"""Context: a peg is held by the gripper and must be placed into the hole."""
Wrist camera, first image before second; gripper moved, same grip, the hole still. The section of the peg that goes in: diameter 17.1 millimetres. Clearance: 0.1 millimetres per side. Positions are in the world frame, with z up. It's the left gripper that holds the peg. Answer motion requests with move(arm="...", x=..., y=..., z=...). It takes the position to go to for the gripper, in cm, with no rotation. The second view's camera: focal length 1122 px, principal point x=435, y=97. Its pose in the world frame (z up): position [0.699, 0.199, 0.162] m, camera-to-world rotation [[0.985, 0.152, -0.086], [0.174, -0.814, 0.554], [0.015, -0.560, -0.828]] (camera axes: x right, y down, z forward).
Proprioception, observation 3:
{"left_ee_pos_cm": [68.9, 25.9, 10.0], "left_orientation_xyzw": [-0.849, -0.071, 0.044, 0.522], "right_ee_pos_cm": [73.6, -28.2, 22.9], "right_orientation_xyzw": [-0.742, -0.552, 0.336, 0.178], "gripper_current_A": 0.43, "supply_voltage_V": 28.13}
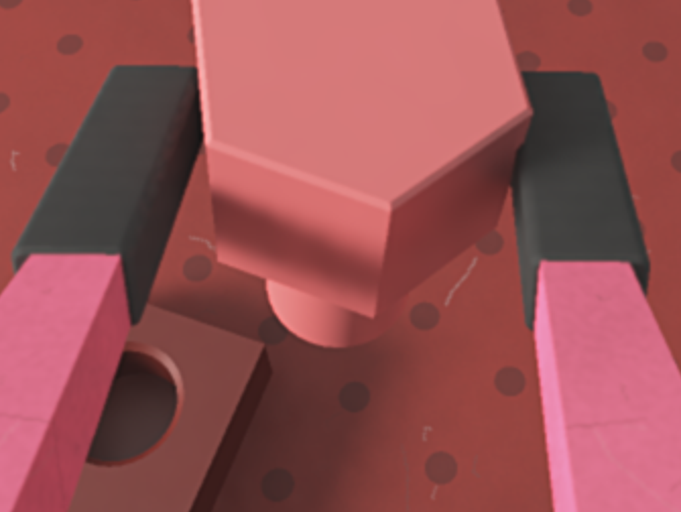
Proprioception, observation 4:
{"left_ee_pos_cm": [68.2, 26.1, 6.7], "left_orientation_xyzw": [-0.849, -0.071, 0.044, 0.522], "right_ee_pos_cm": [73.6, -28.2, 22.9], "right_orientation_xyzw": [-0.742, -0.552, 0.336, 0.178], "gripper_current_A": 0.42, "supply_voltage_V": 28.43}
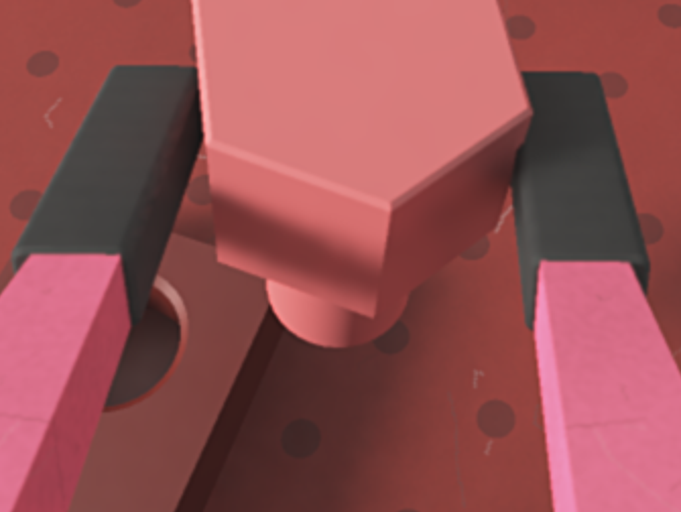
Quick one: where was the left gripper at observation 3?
[68.9, 25.9, 10.0]

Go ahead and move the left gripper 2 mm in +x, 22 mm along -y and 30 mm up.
move(arm="left", x=68.4, y=23.9, z=9.7)

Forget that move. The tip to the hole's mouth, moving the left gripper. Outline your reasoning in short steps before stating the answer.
Now at [68.2, 26.1, 6.7]
Move by [-2.8, -0.8, -1.0]
x: 68.2 - 2.8 = 65.4
y: 26.1 - 0.8 = 25.3
z: 6.7 - 1.0 = 5.7
Final answer: move(arm="left", x=65.4, y=25.3, z=5.7)

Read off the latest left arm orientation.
[-0.849, -0.071, 0.044, 0.522]
